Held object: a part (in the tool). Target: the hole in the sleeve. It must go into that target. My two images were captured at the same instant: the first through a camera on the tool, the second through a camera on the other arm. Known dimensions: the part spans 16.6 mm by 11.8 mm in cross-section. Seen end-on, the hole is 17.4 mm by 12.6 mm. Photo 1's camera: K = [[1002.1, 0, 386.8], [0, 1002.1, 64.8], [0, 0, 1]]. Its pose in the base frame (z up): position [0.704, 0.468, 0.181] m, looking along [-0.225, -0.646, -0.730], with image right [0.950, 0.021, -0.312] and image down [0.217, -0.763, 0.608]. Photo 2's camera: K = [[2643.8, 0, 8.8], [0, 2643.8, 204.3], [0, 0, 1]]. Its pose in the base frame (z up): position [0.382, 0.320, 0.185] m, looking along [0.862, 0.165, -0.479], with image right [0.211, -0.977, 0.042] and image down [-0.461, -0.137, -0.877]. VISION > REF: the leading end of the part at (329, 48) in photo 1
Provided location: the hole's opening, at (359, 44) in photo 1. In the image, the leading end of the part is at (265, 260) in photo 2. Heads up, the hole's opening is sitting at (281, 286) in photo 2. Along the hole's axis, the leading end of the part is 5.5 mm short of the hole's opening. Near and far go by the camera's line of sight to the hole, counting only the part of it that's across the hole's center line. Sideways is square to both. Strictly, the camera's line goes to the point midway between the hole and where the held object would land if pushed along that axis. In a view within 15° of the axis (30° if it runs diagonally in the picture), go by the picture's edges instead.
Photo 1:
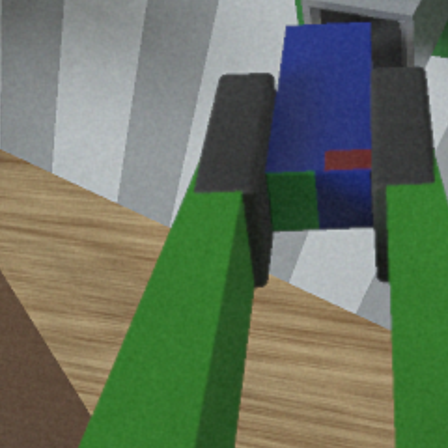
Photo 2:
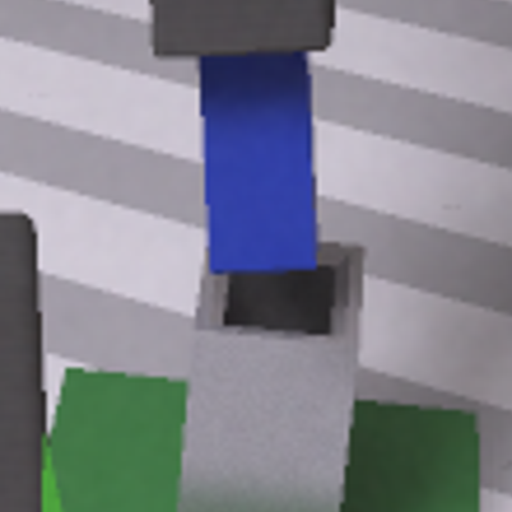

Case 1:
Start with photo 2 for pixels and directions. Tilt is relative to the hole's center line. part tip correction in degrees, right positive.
-9
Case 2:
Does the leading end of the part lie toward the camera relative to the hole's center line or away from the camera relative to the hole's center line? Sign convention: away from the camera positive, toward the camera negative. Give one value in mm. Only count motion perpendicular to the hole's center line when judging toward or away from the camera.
-4.1
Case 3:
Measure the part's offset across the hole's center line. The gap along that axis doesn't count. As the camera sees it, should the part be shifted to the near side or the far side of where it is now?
the far side
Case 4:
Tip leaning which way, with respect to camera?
Toward the camera.
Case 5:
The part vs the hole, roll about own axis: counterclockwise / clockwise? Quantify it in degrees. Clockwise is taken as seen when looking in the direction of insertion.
Counterclockwise, 1°
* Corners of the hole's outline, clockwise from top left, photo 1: (316, 13), (398, 25), (400, 74), (322, 61)
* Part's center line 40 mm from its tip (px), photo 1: (323, 166)
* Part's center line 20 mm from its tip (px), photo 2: (256, 86)
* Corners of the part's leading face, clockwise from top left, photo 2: (218, 250), (318, 246), (315, 270), (209, 274)
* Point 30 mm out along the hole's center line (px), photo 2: (306, 54)
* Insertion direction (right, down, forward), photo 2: [-0.04, 0.88, 0.48]
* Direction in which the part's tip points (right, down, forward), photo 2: [0.06, 0.99, 0.14]
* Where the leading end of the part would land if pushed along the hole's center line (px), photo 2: (261, 301)
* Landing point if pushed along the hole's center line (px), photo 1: (339, 32)
